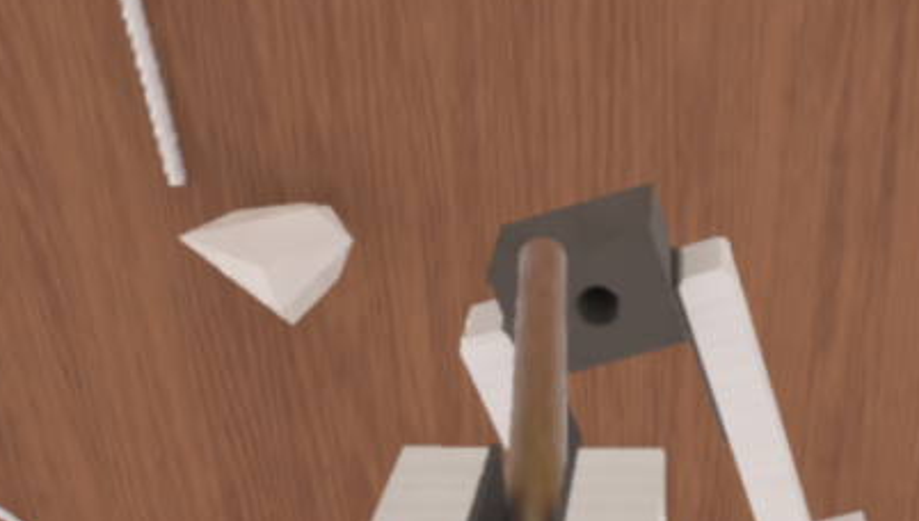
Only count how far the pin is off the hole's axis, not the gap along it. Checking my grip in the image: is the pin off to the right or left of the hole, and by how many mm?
Left, 10 mm
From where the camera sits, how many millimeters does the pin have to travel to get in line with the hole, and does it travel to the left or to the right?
10 mm, to the right
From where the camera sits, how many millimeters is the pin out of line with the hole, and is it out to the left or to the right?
10 mm, to the left
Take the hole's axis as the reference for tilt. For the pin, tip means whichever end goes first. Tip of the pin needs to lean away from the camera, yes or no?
Yes
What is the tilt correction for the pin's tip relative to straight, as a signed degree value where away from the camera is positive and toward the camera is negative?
+3°
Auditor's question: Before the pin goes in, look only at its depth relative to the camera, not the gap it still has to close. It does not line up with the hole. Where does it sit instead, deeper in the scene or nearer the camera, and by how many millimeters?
Nearer the camera, 12 mm
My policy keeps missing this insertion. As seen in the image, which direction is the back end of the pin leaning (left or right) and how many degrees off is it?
Right, 4 degrees
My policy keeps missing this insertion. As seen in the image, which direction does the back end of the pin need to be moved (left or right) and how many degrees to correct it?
Left, 4 degrees
